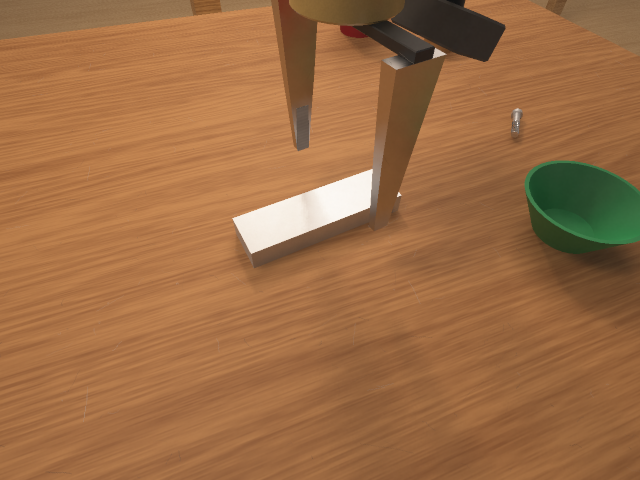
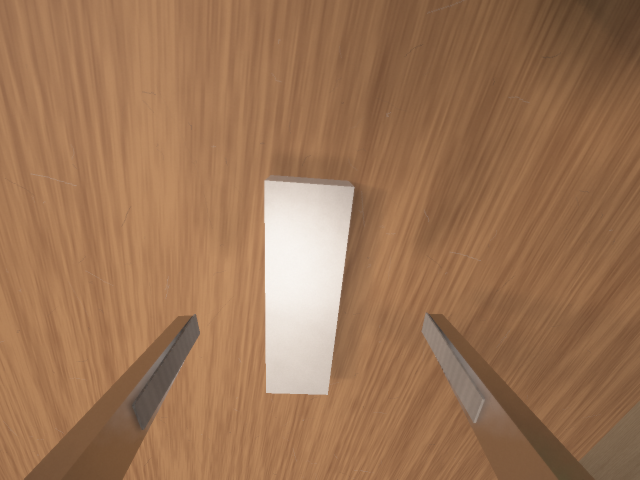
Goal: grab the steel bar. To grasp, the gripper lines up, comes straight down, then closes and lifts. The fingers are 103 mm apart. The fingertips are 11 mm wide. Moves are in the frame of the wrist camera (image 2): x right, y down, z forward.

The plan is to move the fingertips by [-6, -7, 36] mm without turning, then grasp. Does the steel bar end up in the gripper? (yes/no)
yes
